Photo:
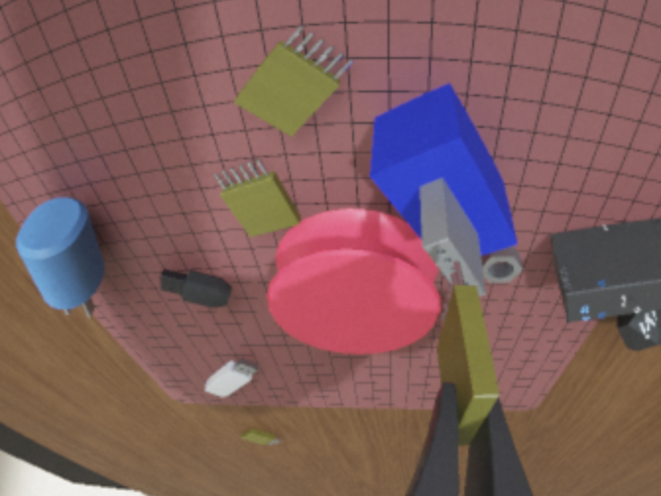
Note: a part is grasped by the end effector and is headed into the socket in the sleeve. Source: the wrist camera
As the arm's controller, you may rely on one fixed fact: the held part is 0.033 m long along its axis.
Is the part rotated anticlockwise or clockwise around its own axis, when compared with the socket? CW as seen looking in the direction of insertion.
clockwise
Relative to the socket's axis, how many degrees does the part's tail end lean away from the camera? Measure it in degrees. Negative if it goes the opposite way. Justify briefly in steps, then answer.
If it were straight, the part would be seen about 52° from end-on
It's seen about 50° from end-on
Its tail end leans 52 - 50 = 2° nearer to the camera, so its leading end points further from the camera
So: -2
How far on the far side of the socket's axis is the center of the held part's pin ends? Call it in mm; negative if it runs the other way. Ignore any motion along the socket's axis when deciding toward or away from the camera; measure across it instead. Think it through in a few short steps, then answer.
Leading end at (449, 290), socket at (456, 273)
Gap along the axis ≈ 11.4 mm
Pushed straight in, it lands at (446, 252)
Its miss has a component of 21.1 px nearer to the camera
Scale that way ≈ 2.66 px/mm
Offset = 21.1 / 2.66 = 7.9 mm
So: -7.9
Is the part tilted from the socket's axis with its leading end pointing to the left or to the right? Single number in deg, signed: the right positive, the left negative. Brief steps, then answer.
Leading end at (449, 290)
30 mm back along its center line: (469, 411)
If it were straight, that would be at (456, 415)
The difference has a component of 13.3 px to the right
At about 5.25 px/mm, that's 13.3 / 5.25 = 2.5 mm
Its tail end leans asin(2.5 / 30) = 5° that way, so its leading end points to the left
So: -5
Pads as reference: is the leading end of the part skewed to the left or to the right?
left
